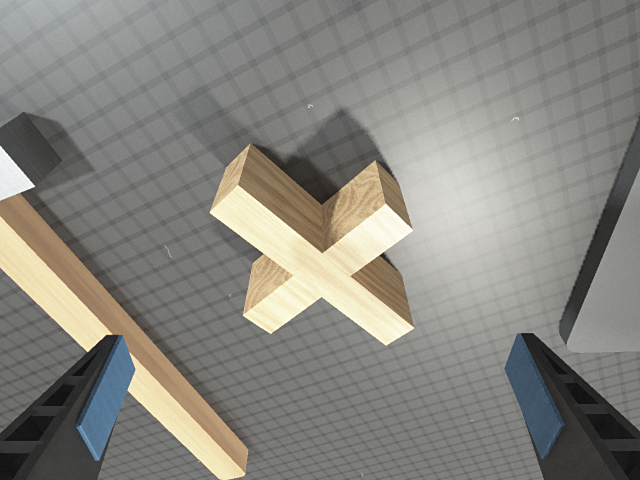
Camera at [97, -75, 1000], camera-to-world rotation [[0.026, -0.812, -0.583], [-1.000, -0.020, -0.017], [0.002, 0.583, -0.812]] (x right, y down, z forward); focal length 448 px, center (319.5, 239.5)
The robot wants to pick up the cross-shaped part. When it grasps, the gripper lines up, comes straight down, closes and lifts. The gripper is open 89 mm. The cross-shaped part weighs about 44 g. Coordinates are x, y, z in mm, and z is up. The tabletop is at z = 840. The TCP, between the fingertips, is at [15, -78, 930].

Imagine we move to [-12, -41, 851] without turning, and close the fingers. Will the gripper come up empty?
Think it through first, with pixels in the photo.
Open fingertips: [119, 244] and [336, 244]
Their height above the table: 11 mm
Way in: a finger hits the cross-shaped part at [341, 268].
Answer: Yes

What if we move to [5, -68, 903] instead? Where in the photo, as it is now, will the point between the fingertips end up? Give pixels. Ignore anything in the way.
[286, 303]

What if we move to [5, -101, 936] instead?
[419, 403]

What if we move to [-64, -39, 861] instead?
[230, 348]

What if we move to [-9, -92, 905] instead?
[364, 340]

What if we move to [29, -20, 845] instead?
[164, 143]

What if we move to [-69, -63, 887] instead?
[280, 405]
